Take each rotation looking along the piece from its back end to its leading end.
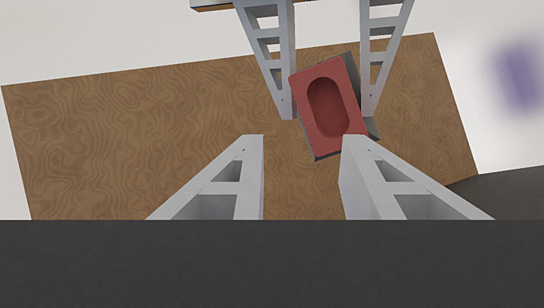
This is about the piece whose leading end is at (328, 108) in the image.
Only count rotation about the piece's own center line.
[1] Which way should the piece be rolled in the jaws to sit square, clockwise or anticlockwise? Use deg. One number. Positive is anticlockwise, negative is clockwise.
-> 18
